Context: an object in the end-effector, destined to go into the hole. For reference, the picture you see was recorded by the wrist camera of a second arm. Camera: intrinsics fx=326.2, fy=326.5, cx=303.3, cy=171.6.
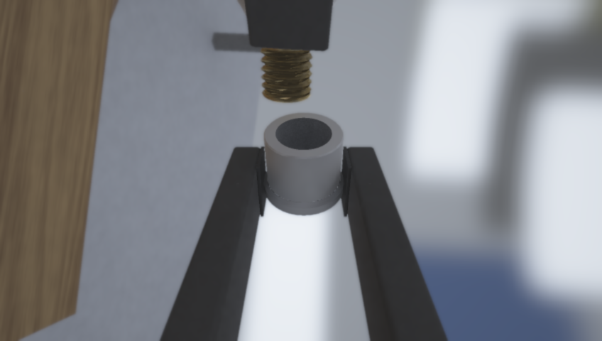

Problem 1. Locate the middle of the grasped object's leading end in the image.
[286, 95]

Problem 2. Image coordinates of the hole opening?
[303, 132]

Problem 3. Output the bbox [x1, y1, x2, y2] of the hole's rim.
[275, 117, 332, 149]

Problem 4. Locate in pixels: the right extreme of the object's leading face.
[309, 95]

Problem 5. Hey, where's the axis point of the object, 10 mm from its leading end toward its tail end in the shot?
[286, 65]

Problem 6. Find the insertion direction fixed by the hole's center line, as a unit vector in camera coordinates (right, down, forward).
[0.00, 0.75, 0.66]

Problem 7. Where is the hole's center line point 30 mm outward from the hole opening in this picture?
[303, 32]

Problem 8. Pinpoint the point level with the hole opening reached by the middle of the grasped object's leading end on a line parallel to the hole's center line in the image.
[287, 104]

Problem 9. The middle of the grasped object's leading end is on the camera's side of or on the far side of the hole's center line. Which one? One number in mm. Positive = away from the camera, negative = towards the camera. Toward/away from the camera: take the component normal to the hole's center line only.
+17.3

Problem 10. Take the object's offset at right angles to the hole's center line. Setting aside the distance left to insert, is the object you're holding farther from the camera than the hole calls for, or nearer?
Farther

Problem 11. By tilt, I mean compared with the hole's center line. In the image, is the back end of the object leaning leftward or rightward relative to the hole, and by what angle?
Rightward, 2°

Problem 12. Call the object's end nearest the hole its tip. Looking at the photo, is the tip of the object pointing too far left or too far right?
It's pointing too far left.

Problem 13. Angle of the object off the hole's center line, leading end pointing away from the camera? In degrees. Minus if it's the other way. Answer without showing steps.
-9

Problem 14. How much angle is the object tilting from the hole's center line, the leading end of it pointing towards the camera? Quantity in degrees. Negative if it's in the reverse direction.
+9
